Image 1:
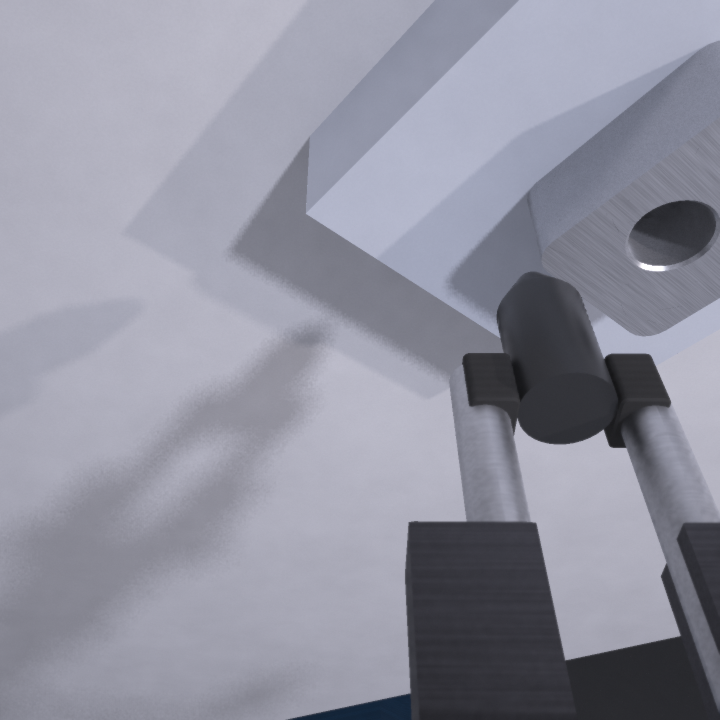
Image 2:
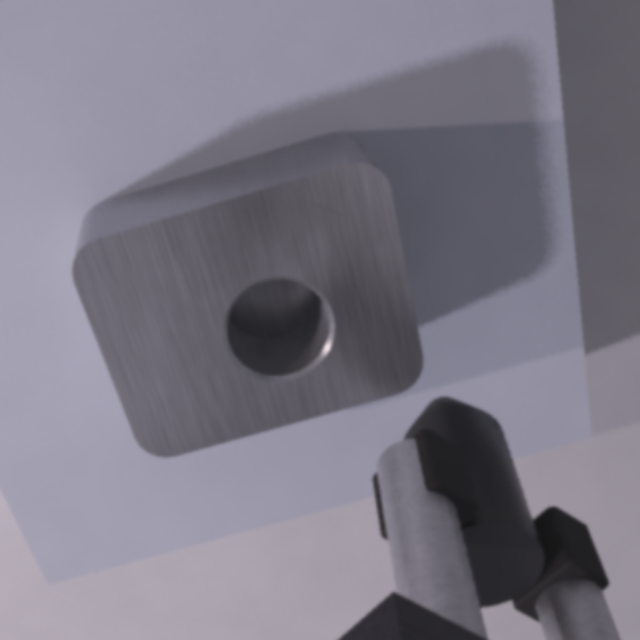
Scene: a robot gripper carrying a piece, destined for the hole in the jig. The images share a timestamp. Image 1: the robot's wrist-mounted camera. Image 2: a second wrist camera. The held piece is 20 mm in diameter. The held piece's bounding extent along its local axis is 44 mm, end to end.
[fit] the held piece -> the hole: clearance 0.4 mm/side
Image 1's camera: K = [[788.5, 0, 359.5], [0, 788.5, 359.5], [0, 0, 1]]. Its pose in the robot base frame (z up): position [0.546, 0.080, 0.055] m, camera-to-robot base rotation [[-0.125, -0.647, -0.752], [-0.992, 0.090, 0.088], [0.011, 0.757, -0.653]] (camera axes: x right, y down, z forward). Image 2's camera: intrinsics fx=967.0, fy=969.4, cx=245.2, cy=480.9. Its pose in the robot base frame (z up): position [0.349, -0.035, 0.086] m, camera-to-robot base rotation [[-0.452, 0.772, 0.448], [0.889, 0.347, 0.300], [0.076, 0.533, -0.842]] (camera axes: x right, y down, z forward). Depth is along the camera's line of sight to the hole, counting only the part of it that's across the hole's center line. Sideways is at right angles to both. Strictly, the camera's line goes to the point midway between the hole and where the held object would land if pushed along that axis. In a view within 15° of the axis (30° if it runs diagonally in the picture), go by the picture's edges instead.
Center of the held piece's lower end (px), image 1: [531, 283]
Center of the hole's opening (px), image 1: [672, 237]
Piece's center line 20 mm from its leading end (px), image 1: [545, 334]
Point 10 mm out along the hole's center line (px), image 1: [683, 264]
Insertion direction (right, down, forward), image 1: [-0.01, -0.76, 0.65]
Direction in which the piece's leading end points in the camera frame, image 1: [0.00, -0.65, 0.76]
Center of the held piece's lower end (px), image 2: [442, 411]
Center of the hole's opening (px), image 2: [279, 330]
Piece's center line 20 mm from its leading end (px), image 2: [459, 474]
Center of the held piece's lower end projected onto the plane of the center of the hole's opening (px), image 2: [431, 389]
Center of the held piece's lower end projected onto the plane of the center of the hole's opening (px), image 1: [525, 257]
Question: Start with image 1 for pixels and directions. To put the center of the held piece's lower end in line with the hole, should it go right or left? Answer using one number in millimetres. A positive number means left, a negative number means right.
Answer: -34.5
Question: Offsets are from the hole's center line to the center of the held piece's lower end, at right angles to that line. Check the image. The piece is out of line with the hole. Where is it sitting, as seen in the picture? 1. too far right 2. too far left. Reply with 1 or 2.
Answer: 2
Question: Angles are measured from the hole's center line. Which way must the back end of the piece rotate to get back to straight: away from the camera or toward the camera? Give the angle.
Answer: Away from the camera, 8°
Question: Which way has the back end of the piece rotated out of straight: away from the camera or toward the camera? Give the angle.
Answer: Toward the camera, 8°
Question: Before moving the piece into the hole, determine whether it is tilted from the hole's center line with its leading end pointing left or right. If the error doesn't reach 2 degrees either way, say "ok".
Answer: Left
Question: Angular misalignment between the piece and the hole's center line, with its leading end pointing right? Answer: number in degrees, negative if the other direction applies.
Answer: -3
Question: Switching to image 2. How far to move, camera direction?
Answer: 26.1 mm toward the camera.
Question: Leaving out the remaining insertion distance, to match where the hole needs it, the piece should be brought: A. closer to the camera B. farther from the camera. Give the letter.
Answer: A
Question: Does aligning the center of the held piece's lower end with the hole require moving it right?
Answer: No
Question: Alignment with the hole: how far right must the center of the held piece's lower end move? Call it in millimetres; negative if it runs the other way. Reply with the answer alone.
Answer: -24.3
